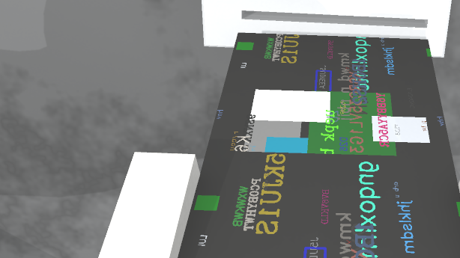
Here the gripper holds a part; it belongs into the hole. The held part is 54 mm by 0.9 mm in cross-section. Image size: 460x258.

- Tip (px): x=333, y=36
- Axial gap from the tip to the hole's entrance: 10 mm
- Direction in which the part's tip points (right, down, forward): [-0.01, -0.60, 0.80]

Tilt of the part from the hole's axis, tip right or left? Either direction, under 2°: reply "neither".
neither

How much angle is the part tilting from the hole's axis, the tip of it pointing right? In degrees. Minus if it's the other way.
-1
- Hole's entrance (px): x=335, y=19
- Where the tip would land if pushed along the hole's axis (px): x=334, y=24

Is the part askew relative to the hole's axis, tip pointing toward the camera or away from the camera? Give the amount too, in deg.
13° toward

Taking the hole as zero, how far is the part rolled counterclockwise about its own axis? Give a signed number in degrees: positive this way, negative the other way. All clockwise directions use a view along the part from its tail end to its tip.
0

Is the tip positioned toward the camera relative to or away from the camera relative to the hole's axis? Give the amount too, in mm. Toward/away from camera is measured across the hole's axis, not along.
2 mm away

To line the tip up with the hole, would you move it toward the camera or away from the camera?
Toward
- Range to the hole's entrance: 16.7 cm

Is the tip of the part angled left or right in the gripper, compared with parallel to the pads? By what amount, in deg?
1° left
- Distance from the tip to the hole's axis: 2 mm
